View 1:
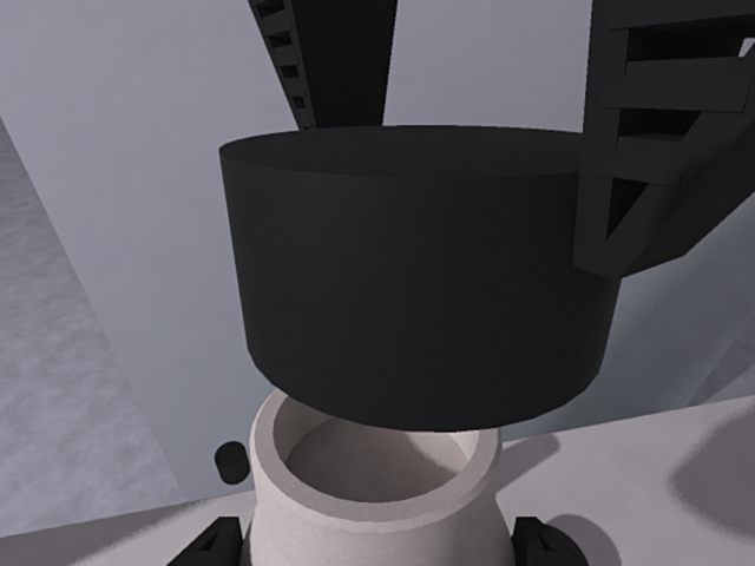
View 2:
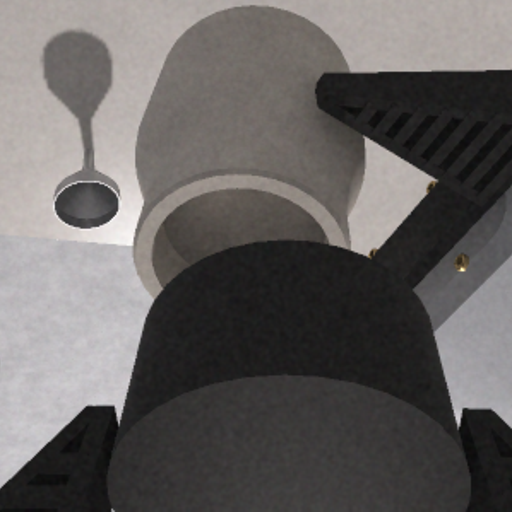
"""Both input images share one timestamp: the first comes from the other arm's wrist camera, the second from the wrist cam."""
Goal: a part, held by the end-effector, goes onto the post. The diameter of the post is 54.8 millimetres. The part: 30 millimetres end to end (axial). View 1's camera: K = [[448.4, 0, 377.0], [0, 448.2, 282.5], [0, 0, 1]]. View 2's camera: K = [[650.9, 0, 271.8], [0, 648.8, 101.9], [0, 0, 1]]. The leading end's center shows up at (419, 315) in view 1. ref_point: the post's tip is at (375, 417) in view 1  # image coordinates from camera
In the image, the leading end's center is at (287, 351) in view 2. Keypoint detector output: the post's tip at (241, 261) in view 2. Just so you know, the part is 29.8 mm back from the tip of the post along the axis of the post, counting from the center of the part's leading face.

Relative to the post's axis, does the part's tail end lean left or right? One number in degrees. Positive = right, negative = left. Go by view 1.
0

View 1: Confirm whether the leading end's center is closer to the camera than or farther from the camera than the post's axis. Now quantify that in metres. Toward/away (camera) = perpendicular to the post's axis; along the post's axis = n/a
0.0079 m closer

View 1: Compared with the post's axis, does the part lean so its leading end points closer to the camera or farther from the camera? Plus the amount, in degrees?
0°
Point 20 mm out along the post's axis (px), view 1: (375, 339)
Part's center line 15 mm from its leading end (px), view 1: (422, 235)
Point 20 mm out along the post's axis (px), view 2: (236, 323)
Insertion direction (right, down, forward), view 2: [0.02, -0.47, 0.88]
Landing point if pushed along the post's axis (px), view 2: (287, 254)
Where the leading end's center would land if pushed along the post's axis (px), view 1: (415, 444)
